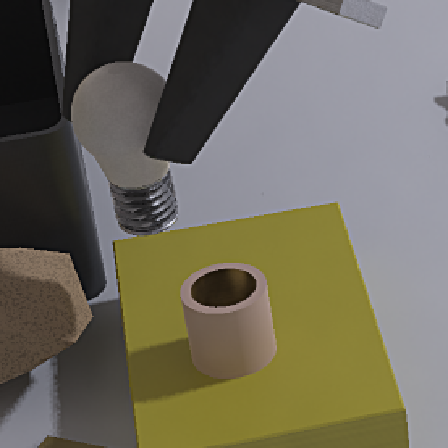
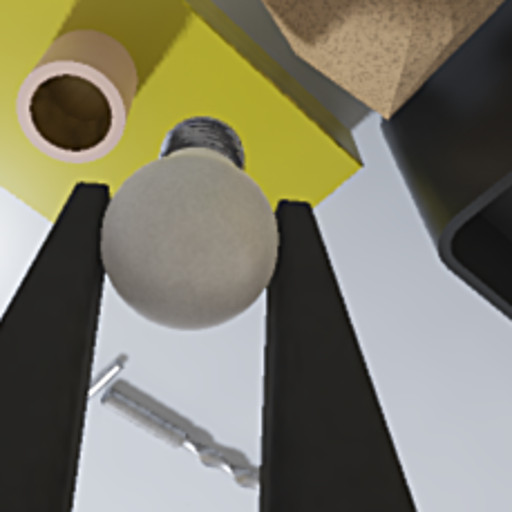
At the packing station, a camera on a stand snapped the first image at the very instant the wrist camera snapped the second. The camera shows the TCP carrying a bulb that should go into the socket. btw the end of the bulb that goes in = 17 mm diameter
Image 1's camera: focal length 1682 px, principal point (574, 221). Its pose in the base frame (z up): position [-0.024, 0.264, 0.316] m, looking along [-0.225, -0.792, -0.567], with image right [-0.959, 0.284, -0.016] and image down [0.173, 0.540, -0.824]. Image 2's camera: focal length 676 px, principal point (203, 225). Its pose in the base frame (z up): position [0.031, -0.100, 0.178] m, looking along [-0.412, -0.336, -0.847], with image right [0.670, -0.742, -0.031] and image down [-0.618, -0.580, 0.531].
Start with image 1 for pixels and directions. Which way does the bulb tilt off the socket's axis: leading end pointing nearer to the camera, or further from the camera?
Further
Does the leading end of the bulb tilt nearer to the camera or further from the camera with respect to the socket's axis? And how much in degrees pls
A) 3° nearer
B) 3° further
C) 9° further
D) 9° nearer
B
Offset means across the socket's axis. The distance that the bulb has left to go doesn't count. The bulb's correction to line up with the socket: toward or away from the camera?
Toward
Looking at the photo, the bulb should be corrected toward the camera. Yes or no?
Yes
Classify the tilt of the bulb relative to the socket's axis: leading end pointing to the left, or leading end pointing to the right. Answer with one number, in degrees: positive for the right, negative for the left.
1
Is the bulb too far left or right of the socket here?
left
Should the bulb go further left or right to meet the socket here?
right
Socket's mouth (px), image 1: (223, 287)
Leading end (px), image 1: (148, 218)
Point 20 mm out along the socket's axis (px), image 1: (213, 226)
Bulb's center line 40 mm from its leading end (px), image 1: (122, 98)
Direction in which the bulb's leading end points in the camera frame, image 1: [0.02, 0.79, 0.61]
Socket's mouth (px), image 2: (71, 114)
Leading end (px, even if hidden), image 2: (203, 153)
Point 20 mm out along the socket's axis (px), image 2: (50, 155)
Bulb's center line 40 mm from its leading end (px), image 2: (187, 259)
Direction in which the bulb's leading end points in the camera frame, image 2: [0.06, -0.49, 0.87]
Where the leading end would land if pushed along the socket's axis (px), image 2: (204, 132)
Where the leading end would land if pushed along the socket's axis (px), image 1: (154, 250)
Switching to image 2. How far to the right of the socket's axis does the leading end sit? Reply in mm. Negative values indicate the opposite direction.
28.3
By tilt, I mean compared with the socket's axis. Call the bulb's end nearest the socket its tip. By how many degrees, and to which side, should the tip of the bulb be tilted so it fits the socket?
2° to the left
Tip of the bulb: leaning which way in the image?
Right
